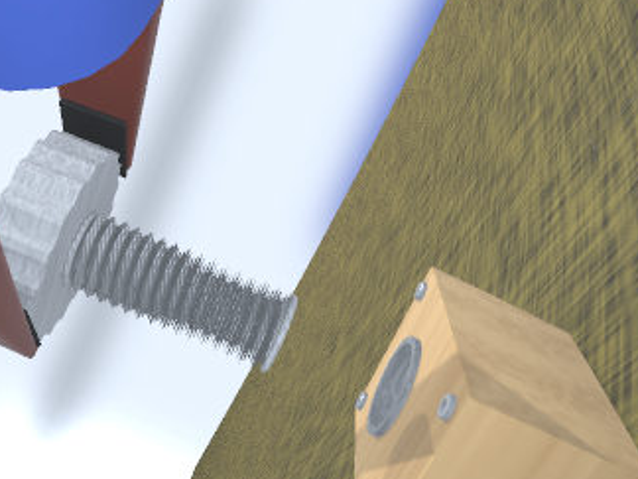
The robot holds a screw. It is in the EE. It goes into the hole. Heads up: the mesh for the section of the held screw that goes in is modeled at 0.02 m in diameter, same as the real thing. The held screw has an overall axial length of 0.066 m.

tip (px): x=282, y=334
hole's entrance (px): x=390, y=384
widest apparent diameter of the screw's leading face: 78 px
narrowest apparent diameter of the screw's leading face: 7 px
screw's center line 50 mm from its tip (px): x=84, y=250
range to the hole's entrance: 17.8 cm
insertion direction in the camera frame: [0.92, 0.40, -0.05]
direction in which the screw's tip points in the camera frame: [0.92, 0.40, -0.05]
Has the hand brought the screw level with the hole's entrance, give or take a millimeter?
no
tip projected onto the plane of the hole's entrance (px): x=390, y=382
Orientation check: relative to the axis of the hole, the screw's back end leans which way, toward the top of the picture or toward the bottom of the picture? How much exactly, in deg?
0.0 degrees
